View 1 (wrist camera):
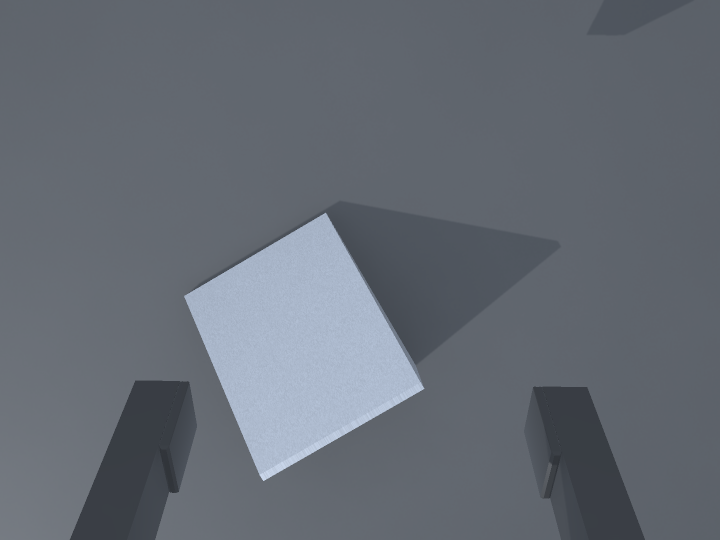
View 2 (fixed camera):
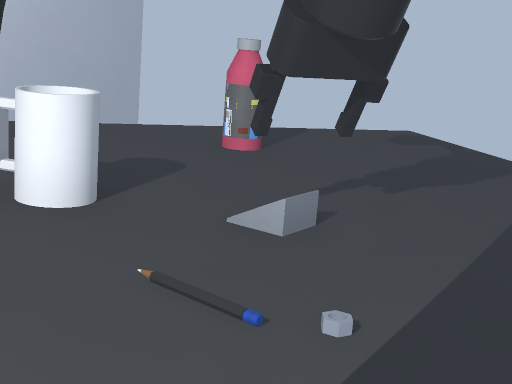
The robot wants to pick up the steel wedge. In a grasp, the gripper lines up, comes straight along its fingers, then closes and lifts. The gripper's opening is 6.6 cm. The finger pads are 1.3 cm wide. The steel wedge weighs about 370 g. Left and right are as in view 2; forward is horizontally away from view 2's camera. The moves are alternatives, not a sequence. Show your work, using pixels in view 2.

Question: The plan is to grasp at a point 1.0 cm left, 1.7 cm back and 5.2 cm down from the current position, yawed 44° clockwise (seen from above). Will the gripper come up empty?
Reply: Open fingertips: (245, 191) and (323, 204)
Their height above the table: 2.5 cm
Way in: clear.
The fingers overlap it by 0.8 cm from their tips.
They meet a corner or a slope.
That's too steep for friction to hold.
Answer: Yes.

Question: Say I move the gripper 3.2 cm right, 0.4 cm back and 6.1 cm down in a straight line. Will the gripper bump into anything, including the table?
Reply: Path of the gripper's tip: (301, 131) to (333, 208)
Height above the table: 7.7 cm to 1.7 cm
After 5.4 cm, a finger hits the steel wedge at (293, 197).
Answer: Yes

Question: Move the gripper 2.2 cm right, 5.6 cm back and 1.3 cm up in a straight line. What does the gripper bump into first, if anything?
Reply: Path of the gripper's tip: (301, 131) to (337, 127)
Height above the table: 7.7 cm to 9.0 cm
Nothing is in the way.
Answer: Nothing

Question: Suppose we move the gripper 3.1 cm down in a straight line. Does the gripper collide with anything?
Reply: Path of the gripper's tip: (301, 131) to (298, 169)
Height above the table: 7.7 cm to 4.6 cm
Nothing is in the way.
Answer: No.
